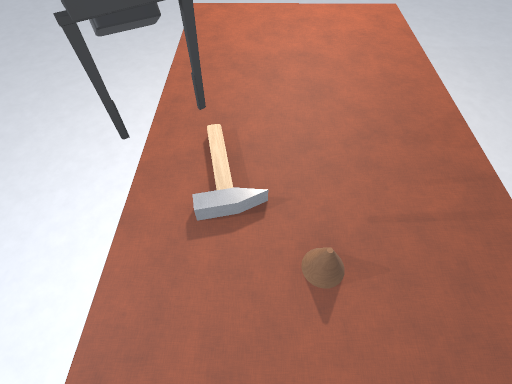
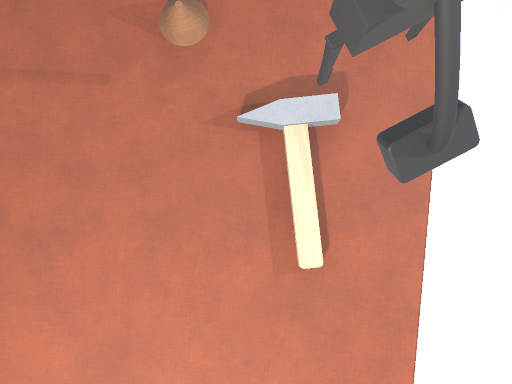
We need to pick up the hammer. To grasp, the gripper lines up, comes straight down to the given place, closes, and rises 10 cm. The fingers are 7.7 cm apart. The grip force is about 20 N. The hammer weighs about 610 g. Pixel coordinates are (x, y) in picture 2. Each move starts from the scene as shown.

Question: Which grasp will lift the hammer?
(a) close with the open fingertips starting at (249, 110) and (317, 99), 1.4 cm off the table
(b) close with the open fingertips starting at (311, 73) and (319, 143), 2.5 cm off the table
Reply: (b)

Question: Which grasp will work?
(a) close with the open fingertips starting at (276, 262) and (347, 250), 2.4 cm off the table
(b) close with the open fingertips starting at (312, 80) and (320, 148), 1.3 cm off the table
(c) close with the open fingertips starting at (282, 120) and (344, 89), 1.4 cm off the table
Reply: (b)

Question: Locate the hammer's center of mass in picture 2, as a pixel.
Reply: (297, 120)

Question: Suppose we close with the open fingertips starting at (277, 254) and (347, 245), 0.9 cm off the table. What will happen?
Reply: It swings in the fingers, since they grip too far from its center of mass.

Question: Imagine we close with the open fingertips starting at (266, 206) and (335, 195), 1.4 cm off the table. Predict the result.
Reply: It swings in the fingers, since they grip too far from its center of mass.

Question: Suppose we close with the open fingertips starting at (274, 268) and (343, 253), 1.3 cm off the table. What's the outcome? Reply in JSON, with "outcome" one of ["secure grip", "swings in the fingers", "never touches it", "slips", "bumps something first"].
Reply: {"outcome": "swings in the fingers"}
